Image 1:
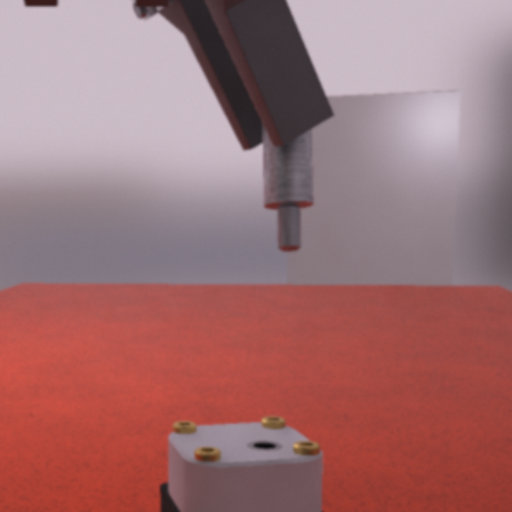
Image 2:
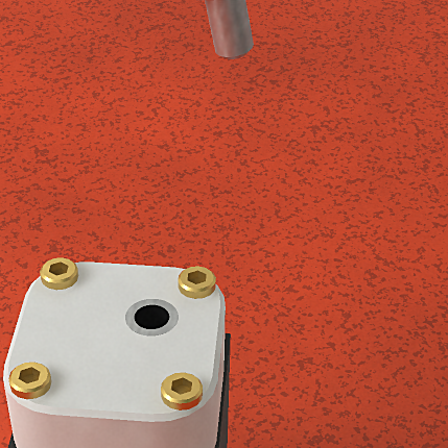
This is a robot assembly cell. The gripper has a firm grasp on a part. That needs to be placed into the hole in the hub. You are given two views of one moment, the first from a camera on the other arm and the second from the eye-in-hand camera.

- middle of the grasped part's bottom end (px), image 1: (289, 250)
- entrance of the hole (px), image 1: (264, 445)
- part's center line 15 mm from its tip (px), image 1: (288, 189)
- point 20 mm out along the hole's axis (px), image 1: (265, 372)
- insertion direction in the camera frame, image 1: [0.02, 0.99, 0.14]
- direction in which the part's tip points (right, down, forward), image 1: [0.01, 1.00, -0.06]
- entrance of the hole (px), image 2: (151, 317)
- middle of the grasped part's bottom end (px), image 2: (235, 52)
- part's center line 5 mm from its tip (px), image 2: (229, 20)
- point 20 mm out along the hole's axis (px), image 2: (148, 229)
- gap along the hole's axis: 52.6 mm
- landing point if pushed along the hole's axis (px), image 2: (228, 317)
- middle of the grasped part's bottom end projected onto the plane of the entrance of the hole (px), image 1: (286, 460)

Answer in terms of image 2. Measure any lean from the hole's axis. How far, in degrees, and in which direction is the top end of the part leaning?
11° to the left

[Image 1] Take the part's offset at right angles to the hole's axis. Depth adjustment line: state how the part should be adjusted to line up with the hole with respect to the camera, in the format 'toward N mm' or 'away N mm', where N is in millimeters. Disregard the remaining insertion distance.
away 12.1 mm
